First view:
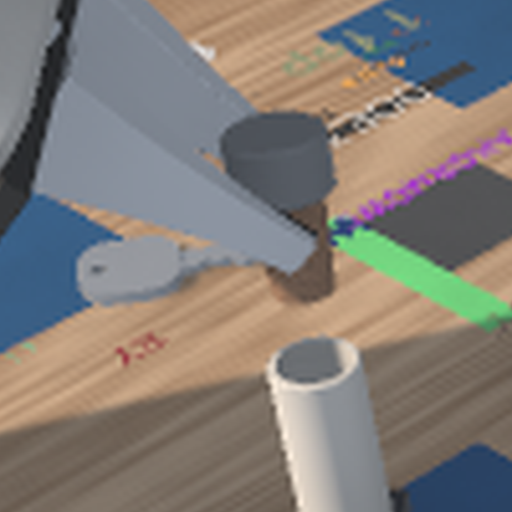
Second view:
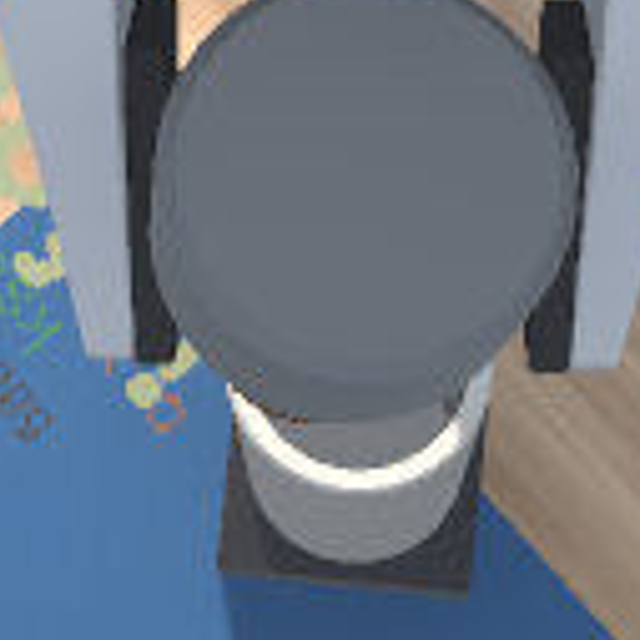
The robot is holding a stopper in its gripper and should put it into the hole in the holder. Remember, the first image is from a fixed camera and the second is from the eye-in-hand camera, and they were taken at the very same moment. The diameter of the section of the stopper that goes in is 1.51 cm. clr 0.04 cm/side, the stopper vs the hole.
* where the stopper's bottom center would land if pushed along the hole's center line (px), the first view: (321,370)
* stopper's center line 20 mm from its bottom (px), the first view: (286,200)
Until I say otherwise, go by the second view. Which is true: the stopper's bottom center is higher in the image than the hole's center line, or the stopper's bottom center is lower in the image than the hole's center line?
lower
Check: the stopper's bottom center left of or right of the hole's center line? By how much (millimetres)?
3.5 mm left
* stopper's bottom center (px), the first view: (304,290)
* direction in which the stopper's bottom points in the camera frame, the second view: [-0.09, 0.10, 0.99]
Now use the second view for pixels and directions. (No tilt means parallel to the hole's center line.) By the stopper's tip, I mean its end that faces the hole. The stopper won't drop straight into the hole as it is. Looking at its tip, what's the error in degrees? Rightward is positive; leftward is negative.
-6°
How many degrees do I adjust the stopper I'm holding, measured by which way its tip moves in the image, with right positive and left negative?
6°
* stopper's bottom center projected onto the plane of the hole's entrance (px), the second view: (310,384)
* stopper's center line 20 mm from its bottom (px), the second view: (339,245)
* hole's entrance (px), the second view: (359,360)
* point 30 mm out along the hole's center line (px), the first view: (287,238)
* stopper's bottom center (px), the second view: (307,324)
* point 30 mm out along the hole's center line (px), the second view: (363,258)
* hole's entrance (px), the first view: (314,361)
